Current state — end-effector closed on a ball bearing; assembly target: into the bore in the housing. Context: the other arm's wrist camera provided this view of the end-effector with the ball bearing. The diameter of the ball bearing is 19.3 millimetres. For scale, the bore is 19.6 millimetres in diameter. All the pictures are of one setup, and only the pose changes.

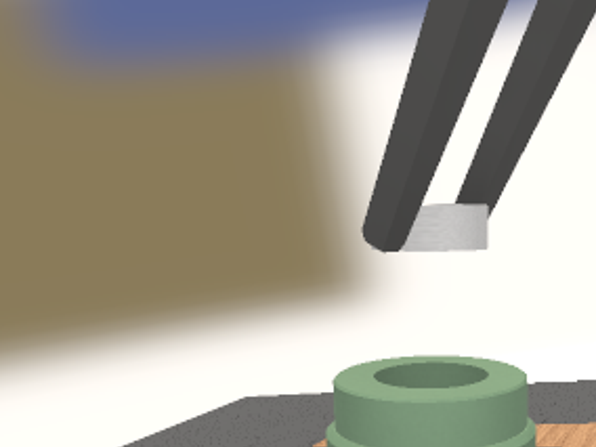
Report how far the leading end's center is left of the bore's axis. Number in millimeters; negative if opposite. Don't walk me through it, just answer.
0
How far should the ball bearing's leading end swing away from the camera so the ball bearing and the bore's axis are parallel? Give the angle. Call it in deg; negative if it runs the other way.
0
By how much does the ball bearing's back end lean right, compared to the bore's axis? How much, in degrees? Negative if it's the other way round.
0
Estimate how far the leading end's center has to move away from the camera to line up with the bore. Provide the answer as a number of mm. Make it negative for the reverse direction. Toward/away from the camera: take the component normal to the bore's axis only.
0

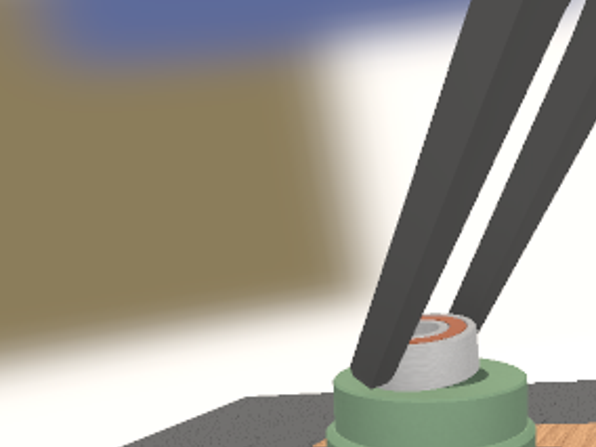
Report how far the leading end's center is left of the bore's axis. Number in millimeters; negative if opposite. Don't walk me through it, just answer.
+2
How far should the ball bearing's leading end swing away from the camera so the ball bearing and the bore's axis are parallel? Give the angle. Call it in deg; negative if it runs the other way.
-7
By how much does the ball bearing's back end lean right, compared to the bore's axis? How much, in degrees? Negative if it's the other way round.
-5
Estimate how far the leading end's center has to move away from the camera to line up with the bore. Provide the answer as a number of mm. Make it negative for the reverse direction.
+3

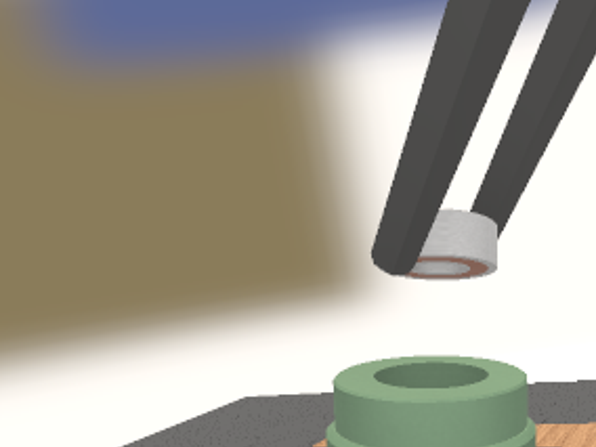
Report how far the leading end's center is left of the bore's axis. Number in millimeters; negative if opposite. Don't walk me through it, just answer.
-1
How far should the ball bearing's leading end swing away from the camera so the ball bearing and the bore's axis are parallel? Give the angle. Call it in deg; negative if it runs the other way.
+17
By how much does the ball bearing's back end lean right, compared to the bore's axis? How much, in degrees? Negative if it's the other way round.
+1
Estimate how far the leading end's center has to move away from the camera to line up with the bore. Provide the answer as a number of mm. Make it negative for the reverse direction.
+3

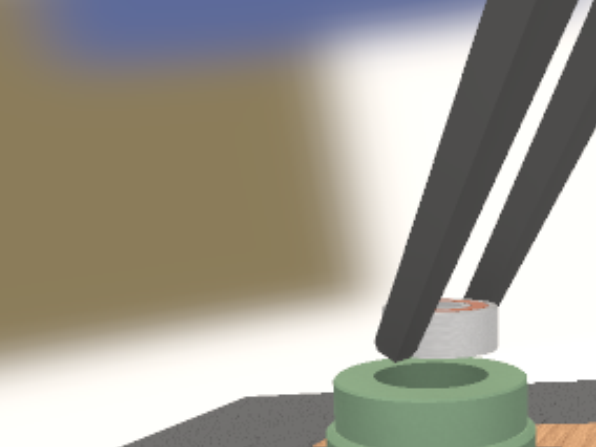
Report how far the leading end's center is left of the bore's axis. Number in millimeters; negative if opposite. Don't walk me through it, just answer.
-2
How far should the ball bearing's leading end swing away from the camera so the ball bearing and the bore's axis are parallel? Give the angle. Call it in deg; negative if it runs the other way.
0
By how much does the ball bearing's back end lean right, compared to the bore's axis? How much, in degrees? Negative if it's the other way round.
0
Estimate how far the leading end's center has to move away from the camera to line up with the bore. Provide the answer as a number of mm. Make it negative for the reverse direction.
+2

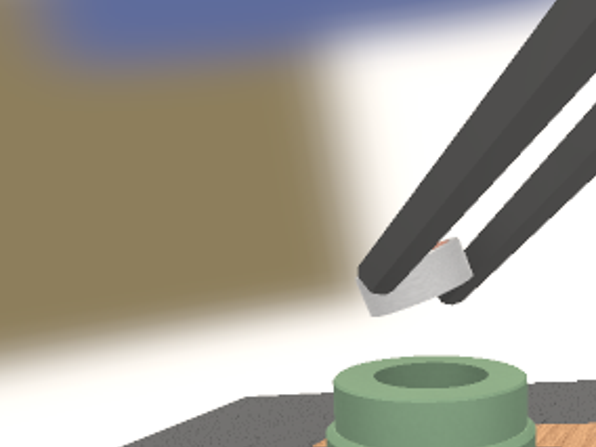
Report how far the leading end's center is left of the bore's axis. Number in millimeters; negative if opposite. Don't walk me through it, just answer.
+1
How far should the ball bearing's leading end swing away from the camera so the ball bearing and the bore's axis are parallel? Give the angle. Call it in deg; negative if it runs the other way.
-1
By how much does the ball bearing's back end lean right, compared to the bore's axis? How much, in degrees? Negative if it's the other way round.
-21
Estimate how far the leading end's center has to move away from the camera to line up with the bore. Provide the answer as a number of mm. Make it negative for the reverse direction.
-5

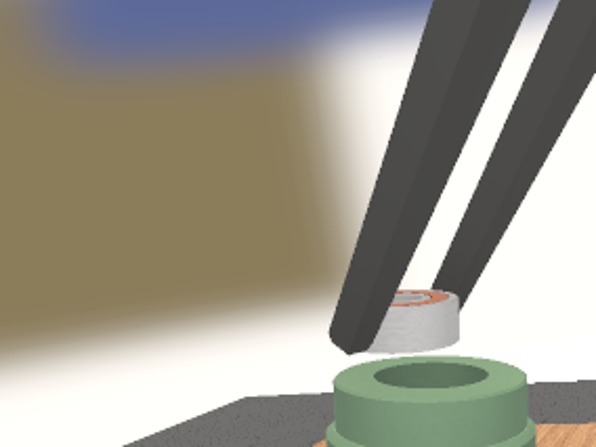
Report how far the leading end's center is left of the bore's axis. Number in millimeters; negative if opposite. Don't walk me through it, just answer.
+5
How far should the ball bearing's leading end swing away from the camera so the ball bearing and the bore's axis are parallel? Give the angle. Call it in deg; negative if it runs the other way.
-2
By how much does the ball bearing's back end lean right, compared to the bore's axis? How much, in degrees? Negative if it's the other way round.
-1
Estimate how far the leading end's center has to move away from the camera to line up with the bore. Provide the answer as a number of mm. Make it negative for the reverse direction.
+2

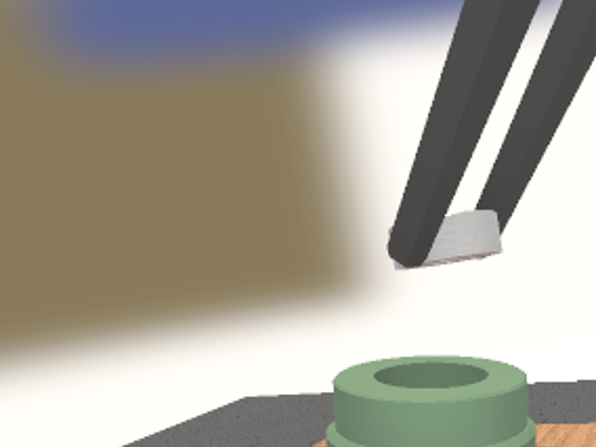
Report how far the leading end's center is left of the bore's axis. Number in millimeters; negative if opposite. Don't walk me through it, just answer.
-3
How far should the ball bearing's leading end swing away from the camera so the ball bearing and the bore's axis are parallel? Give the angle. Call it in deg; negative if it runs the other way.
+7
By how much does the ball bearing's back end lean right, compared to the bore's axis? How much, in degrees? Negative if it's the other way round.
-9
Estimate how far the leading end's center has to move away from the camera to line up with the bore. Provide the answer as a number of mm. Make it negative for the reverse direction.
-6

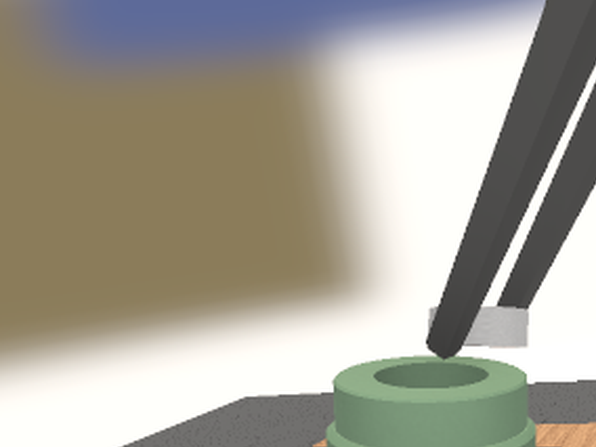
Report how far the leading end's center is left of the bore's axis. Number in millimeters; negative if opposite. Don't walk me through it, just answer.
-8
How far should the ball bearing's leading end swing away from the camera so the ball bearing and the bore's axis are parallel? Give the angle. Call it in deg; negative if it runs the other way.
+11
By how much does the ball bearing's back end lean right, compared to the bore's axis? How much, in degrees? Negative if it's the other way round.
+2
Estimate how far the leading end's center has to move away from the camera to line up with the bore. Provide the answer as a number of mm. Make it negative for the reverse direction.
-15
